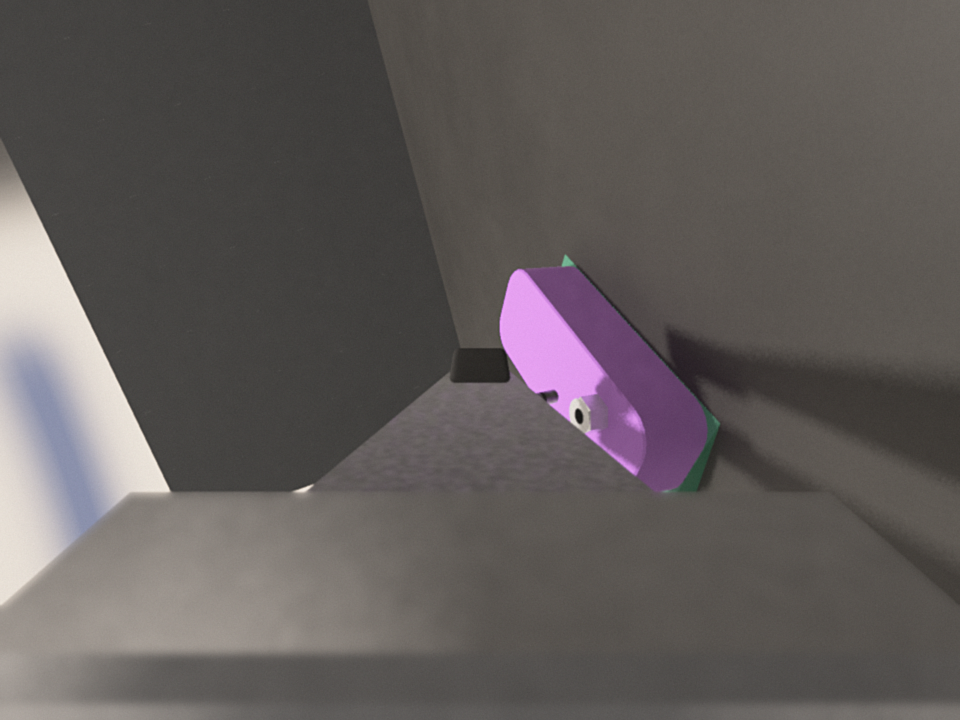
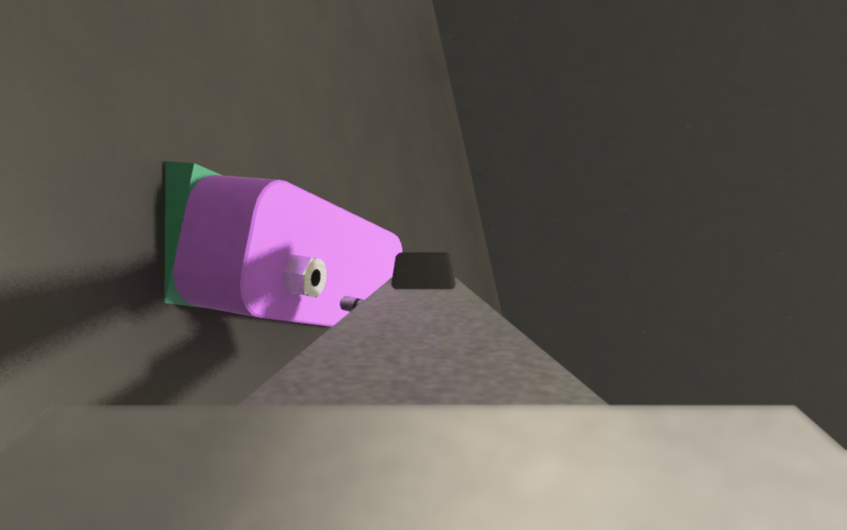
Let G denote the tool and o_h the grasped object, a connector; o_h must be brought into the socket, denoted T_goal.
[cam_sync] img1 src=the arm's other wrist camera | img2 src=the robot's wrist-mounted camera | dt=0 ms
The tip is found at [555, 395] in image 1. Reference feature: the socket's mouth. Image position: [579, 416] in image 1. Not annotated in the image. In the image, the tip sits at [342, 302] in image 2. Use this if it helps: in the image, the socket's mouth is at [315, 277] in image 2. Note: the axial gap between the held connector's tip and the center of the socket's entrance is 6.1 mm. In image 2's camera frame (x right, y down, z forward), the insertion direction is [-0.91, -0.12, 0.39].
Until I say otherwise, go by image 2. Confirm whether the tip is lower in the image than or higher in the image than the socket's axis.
Lower
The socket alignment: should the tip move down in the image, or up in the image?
Up
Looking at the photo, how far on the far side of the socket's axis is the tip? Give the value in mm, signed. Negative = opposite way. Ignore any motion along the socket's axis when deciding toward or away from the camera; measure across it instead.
4
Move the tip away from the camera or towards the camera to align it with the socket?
Towards
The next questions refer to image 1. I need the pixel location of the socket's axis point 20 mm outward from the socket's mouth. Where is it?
[509, 429]
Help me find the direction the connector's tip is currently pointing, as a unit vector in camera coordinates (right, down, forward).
[0.86, -0.15, 0.49]
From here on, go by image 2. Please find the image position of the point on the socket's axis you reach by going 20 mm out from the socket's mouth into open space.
[391, 289]
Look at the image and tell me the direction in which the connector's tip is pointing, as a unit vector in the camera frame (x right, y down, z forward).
[-0.86, -0.15, 0.49]
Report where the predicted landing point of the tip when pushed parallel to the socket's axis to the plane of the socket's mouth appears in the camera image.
[321, 298]
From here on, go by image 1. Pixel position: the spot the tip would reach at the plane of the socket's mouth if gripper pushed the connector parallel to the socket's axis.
[576, 392]
